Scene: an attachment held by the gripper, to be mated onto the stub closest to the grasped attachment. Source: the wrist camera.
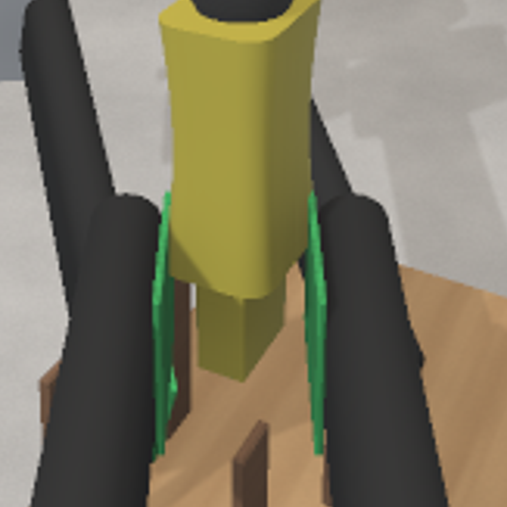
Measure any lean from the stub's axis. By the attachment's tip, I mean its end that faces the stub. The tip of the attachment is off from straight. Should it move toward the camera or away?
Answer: away

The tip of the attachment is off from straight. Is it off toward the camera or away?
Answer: toward

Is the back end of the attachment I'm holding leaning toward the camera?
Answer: No.

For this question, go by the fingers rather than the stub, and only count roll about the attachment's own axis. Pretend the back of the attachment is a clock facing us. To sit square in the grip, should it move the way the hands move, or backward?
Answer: It should move backward, 26°.

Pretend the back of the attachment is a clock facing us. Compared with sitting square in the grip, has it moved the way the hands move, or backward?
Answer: It has moved the way the hands move, 26°.

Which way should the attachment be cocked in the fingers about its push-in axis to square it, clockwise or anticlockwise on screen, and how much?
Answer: anticlockwise, 26°

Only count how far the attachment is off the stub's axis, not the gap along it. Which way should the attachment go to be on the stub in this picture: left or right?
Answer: right

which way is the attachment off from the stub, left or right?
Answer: left

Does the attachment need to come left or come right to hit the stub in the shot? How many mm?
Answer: Right, 1.4 mm

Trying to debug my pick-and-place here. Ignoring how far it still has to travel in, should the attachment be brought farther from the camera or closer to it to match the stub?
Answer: Closer
